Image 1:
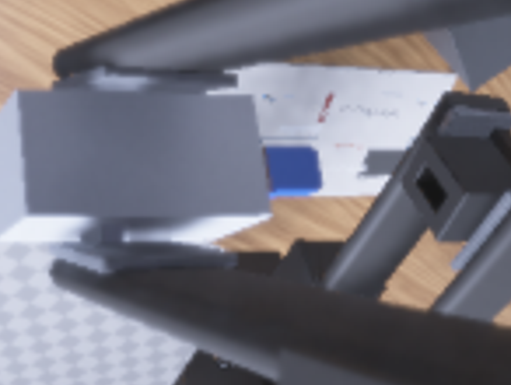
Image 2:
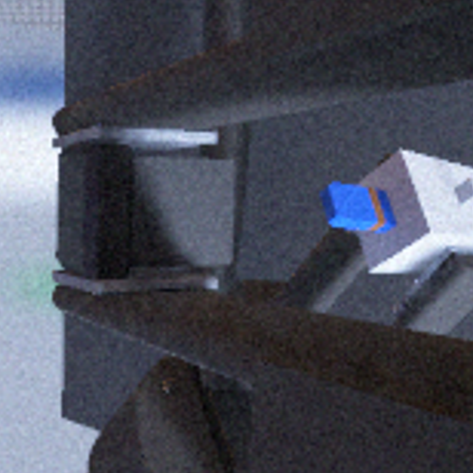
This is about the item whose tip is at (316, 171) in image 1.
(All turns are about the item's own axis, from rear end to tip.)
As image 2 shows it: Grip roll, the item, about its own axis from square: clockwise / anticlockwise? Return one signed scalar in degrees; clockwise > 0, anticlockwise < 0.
16
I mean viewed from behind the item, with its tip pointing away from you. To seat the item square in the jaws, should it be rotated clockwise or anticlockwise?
Clockwise
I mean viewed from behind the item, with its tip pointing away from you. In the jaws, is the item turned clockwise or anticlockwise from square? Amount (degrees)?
Anticlockwise, 16 deg
